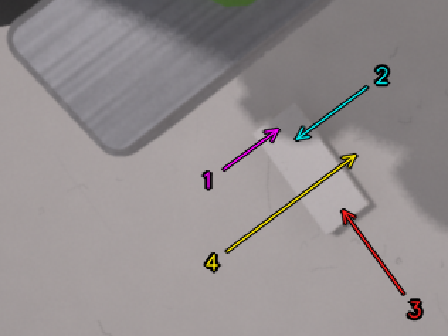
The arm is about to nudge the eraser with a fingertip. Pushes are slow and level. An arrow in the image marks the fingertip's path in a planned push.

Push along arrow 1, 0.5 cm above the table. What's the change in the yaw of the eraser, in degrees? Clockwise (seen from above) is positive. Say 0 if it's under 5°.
22
